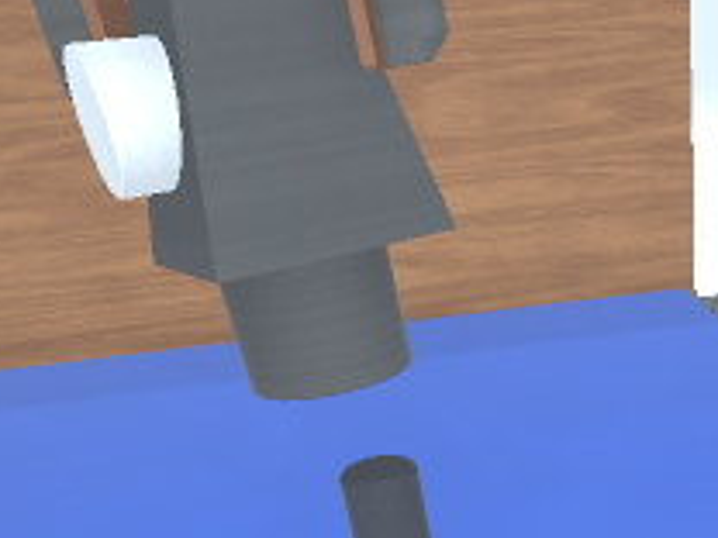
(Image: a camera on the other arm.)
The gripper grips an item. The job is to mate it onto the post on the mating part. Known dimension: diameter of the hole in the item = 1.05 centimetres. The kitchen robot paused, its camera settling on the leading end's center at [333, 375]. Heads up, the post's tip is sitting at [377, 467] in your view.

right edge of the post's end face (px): [412, 461]
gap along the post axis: 12.3 mm
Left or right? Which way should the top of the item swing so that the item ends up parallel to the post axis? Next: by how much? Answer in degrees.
right, 2 deg
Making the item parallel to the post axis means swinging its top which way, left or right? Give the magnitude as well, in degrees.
right, 2 deg
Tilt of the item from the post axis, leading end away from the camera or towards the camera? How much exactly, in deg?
towards, 1 deg
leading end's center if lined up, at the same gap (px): [357, 373]
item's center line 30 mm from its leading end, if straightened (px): [270, 93]
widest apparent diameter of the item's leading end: 162 px
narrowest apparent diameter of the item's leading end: 39 px
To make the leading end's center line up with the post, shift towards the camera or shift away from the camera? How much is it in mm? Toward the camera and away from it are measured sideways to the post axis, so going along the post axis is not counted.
towards, 0.9 mm
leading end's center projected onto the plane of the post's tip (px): [355, 469]
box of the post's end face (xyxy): [342, 454, 412, 481]
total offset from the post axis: 3.0 mm
